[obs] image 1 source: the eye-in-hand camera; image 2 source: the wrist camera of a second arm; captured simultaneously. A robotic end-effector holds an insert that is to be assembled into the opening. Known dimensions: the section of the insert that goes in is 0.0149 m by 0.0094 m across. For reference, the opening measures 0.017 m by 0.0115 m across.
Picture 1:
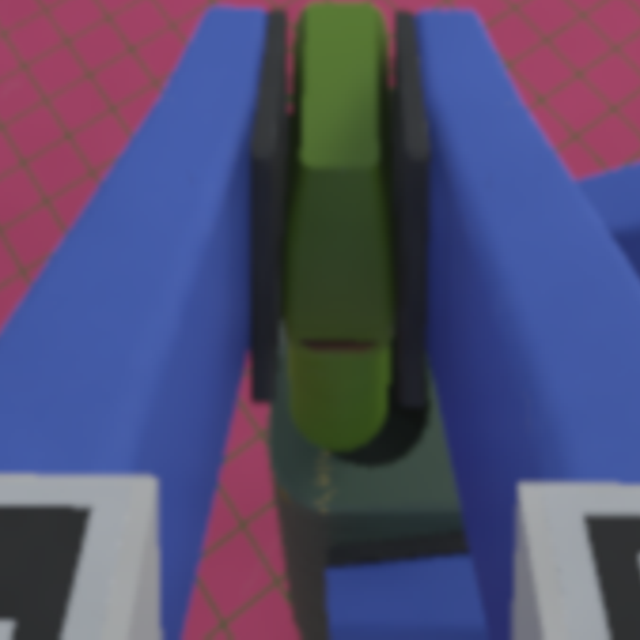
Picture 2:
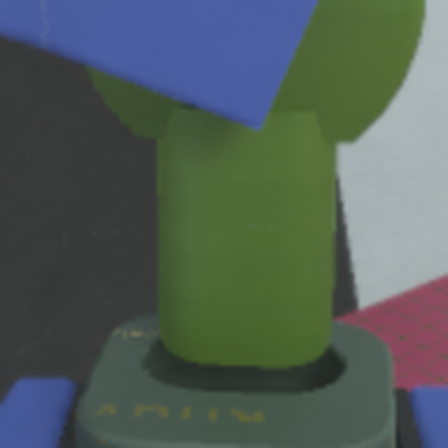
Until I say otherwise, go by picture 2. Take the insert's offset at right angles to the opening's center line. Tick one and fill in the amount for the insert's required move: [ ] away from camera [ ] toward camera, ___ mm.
Toward camera, 3.1 mm

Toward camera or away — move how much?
3.1 mm toward the camera.

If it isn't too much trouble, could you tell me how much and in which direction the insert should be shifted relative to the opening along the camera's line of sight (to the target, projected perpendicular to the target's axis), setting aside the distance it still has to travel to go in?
3.1 mm toward the camera

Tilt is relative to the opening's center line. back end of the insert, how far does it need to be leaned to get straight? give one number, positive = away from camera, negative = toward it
+3°

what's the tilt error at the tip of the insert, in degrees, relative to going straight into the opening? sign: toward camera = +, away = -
-3°
